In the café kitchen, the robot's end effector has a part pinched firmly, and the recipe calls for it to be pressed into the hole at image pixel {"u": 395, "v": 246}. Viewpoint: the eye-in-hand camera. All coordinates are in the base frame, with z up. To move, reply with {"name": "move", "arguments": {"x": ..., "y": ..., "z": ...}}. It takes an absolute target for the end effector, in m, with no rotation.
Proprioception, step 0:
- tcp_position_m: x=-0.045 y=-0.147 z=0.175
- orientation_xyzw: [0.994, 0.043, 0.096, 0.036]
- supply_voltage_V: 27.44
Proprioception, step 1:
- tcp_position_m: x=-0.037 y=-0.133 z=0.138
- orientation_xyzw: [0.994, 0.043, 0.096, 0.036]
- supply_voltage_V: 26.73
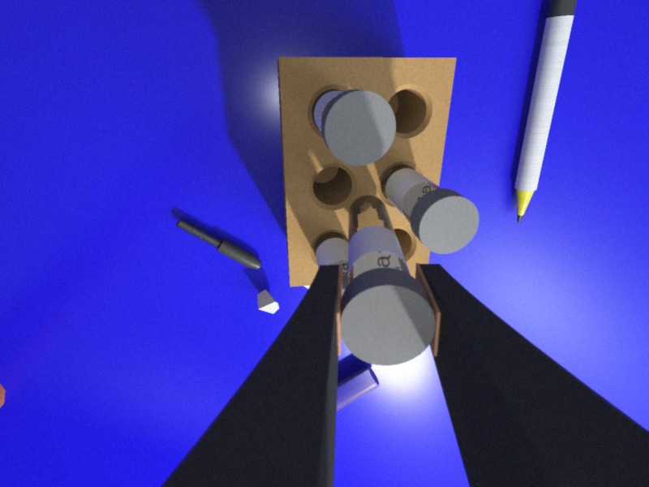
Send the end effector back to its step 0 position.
{"name": "move", "arguments": {"x": -0.045, "y": -0.147, "z": 0.175}}
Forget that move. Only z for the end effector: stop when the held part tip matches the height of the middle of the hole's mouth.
{"name": "move", "arguments": {"x": -0.037, "y": -0.133, "z": 0.133}}
